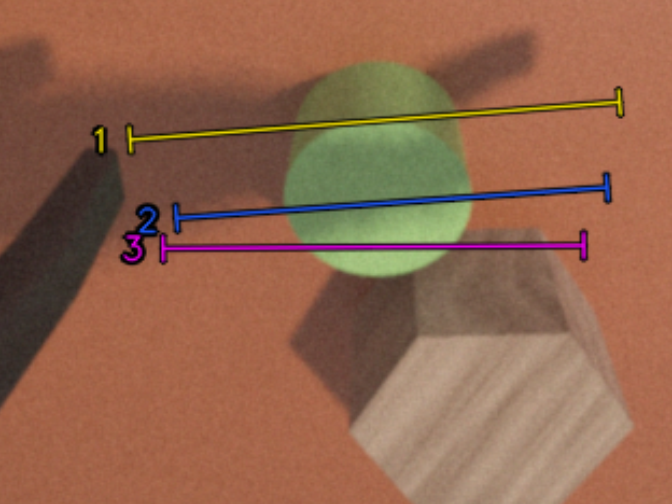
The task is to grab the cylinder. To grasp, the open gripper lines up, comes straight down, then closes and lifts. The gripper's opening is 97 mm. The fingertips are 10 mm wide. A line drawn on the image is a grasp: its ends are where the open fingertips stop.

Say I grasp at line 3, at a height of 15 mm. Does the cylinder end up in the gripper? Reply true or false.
false
